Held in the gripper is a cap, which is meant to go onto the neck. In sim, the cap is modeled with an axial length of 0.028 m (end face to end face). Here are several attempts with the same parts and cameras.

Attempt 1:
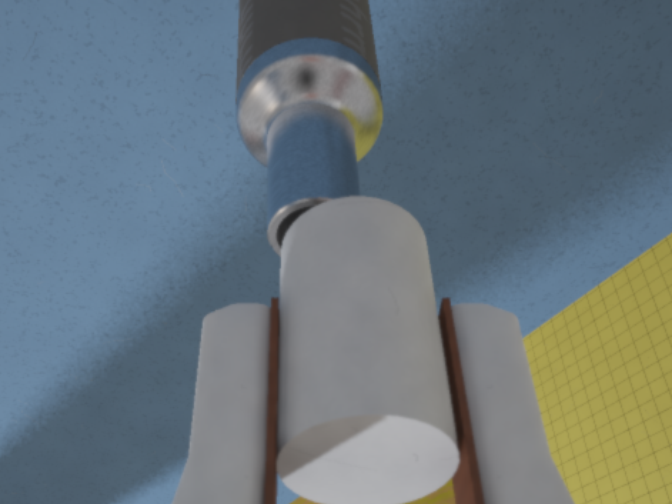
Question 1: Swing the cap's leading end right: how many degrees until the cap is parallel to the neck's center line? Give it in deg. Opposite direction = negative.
-1
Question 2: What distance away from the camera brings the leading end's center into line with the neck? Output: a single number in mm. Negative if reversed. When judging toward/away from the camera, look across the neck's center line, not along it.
1.9
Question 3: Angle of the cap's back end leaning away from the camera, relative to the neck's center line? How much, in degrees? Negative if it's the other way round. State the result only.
-4
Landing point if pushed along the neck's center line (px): (350, 221)

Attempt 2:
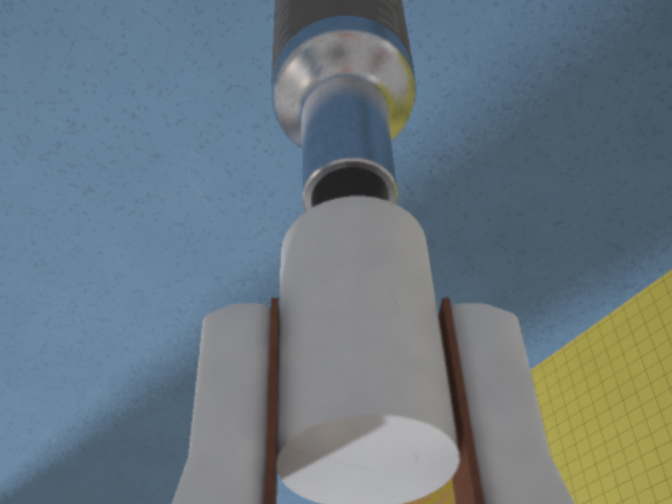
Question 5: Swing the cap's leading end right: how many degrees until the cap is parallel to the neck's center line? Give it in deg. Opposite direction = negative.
0
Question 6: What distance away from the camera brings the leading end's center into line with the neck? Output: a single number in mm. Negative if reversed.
0.0
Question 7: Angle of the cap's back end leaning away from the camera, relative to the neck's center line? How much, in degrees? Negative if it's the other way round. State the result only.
0
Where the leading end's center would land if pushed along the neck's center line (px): (350, 199)

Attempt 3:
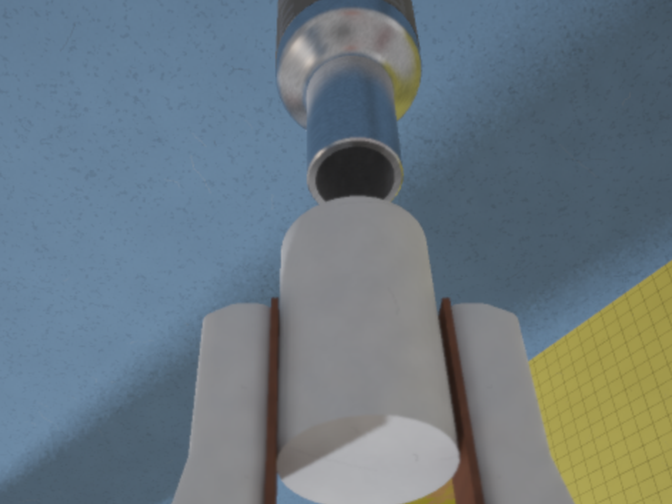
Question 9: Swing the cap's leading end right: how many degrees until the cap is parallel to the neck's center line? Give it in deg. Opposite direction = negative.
0
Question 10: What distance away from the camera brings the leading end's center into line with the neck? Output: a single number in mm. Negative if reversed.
-1.9
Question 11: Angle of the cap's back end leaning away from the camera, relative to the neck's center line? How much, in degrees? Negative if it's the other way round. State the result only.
-1
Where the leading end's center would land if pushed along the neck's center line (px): (350, 192)
